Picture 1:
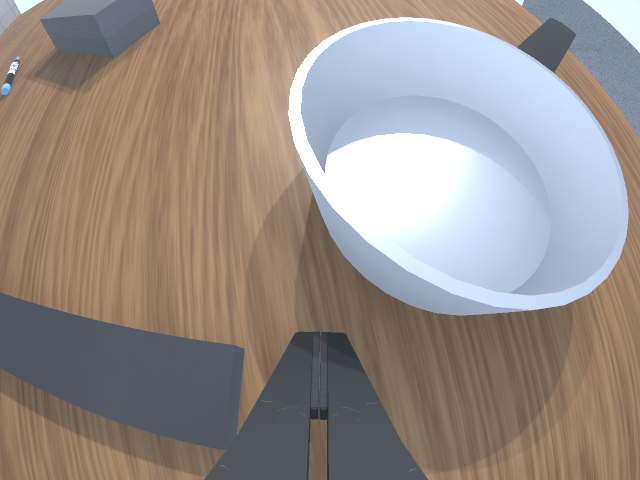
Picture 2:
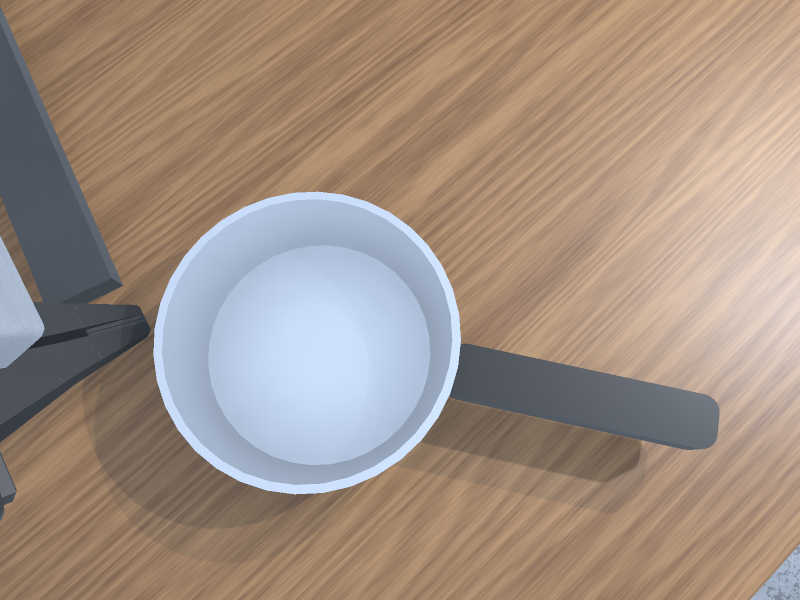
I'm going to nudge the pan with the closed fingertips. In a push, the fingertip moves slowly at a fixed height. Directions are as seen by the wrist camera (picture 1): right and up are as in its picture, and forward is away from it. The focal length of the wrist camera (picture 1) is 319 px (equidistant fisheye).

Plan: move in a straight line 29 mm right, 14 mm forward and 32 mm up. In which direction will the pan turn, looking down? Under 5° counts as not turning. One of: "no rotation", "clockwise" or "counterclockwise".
no rotation

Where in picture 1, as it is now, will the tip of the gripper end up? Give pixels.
[404, 232]

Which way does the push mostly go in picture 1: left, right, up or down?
up

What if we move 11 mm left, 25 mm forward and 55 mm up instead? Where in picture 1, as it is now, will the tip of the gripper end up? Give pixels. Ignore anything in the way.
[290, 168]

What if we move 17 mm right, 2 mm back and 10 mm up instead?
[378, 306]
